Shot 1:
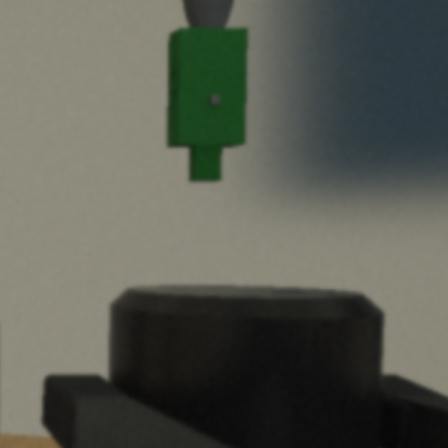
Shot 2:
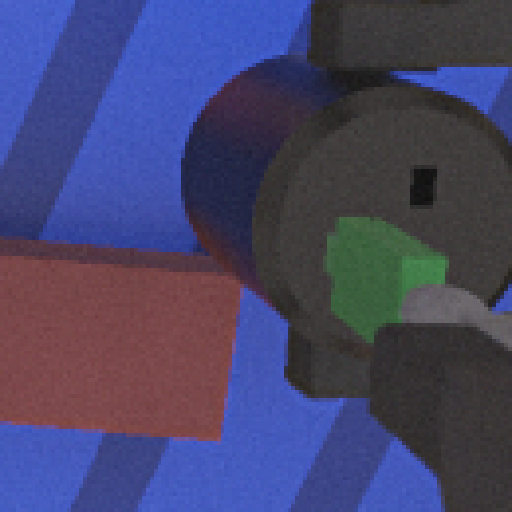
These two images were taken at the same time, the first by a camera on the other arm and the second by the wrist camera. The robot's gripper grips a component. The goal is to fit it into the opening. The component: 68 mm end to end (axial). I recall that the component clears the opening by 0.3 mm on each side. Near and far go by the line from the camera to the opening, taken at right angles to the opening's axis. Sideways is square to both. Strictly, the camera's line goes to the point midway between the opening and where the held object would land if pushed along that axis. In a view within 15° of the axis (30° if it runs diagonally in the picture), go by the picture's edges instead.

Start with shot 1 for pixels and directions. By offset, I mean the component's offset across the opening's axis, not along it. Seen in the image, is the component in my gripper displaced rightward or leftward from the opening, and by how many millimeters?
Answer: Leftward, 10.9 mm
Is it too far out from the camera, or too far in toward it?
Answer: Too far out from the camera, 12.5 mm.
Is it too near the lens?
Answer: No
